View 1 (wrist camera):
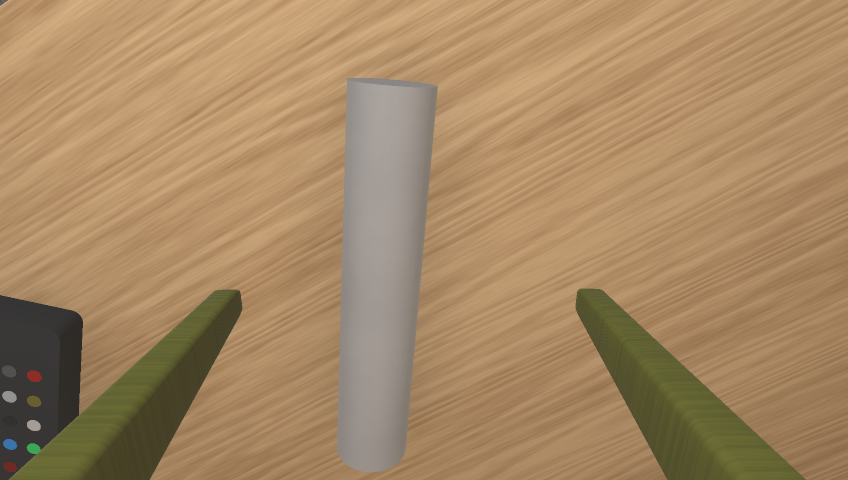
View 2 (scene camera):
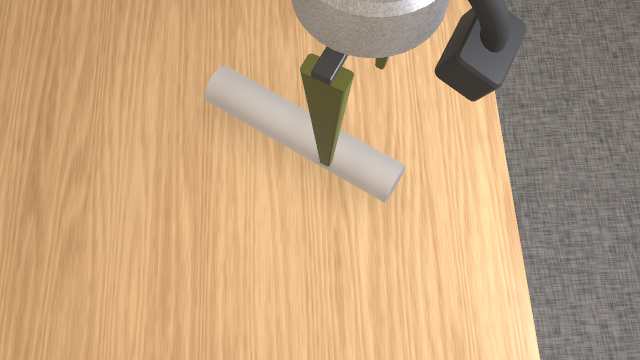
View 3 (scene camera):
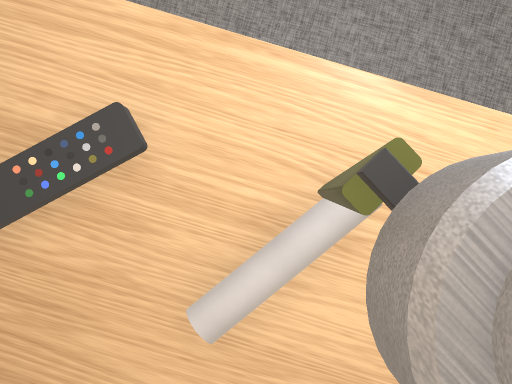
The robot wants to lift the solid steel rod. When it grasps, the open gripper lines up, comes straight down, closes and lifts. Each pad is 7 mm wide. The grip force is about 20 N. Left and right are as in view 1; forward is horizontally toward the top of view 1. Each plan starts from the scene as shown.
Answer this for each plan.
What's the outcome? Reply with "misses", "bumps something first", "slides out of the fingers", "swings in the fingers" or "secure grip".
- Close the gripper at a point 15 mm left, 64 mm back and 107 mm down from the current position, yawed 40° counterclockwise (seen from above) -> slides out of the fingers
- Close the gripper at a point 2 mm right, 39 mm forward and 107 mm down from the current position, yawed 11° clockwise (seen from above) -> slides out of the fingers
